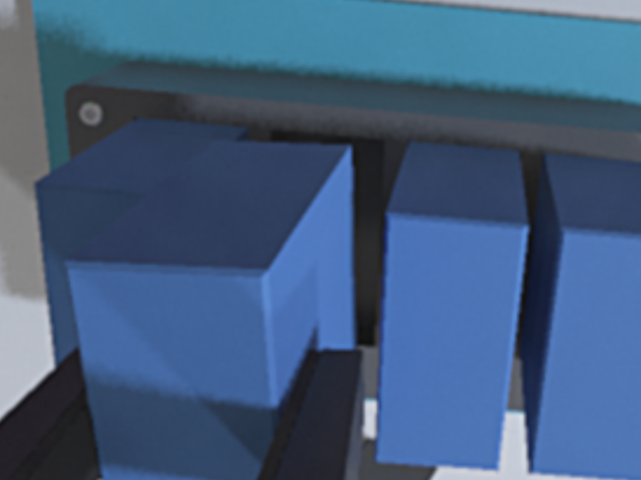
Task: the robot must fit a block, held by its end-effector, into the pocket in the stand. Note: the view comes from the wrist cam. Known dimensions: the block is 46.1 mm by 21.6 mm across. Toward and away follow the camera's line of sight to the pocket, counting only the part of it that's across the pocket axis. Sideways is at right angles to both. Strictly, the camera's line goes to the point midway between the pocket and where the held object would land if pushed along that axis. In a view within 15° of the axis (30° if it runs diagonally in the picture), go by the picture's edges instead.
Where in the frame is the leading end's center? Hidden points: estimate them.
(291, 274)
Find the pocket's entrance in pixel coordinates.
(325, 244)
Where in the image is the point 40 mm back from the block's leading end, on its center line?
(204, 421)
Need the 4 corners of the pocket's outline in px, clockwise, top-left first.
(270, 129), (385, 139), (374, 347), (271, 339)
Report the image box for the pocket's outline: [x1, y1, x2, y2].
[270, 129, 385, 347]
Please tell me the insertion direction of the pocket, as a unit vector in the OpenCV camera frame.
[0.02, -0.34, 0.94]
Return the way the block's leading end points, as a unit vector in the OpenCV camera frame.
[0.05, -0.34, 0.94]
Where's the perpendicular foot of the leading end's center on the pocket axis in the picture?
(293, 312)
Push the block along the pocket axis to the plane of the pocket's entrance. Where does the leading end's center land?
(324, 211)
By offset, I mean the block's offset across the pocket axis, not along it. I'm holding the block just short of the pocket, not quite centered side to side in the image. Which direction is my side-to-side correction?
Rightward.
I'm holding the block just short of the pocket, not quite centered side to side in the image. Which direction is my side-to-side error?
Leftward.
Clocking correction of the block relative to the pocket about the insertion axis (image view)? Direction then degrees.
CW 3 deg
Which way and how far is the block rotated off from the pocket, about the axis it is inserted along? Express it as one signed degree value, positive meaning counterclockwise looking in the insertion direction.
+3°
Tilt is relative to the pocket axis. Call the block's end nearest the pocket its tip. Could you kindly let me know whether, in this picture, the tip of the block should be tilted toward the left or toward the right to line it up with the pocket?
The tip should be tilted toward the left.
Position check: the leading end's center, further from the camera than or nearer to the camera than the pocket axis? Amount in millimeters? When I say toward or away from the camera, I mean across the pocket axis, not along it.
Nearer, 6.6 mm
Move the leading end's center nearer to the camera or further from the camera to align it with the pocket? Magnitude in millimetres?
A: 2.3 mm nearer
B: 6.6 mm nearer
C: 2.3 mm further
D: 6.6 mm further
D
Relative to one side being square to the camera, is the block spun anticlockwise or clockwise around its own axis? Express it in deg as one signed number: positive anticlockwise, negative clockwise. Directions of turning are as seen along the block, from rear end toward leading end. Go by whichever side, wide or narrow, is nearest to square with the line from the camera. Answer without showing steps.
30
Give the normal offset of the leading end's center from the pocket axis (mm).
7.3 mm
